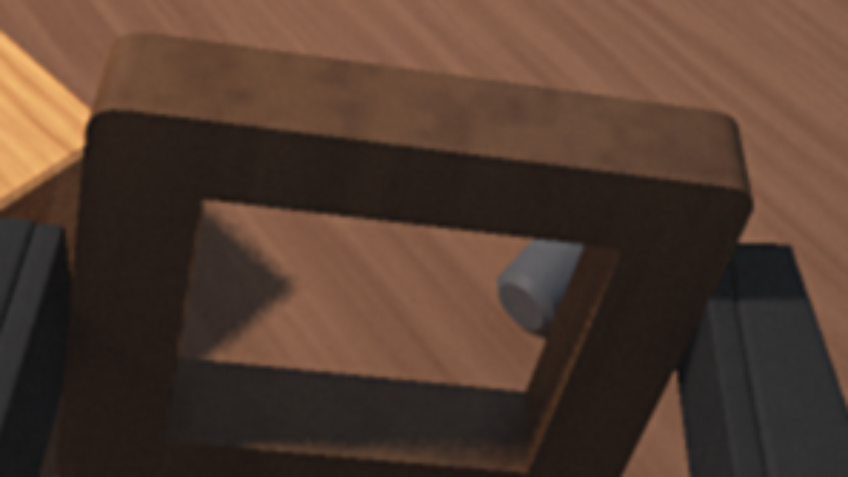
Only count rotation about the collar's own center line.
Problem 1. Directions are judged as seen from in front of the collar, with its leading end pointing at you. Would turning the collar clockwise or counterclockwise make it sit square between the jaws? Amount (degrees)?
Clockwise, 8 degrees
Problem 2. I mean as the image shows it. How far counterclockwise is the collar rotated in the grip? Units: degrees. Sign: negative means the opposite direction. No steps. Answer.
-8
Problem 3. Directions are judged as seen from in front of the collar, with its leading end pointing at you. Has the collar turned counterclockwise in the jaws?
Yes
